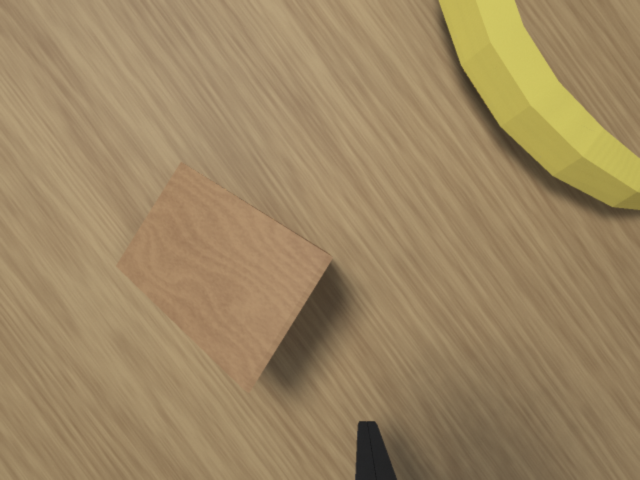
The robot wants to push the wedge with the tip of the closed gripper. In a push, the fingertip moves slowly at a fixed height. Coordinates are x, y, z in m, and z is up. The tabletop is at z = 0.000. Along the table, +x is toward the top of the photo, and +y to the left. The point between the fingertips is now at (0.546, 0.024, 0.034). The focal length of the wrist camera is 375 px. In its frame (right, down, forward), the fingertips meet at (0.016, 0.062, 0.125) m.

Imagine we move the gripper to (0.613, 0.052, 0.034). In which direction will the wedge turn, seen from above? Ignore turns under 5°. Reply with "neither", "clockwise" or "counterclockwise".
counterclockwise

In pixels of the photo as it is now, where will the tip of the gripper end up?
(283, 225)

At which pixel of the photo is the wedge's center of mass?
(238, 275)

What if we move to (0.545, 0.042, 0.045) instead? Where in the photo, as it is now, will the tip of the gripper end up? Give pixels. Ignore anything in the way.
(314, 445)

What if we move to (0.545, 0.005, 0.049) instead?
(437, 452)

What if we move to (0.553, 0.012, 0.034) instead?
(404, 403)

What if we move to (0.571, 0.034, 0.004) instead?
(332, 328)
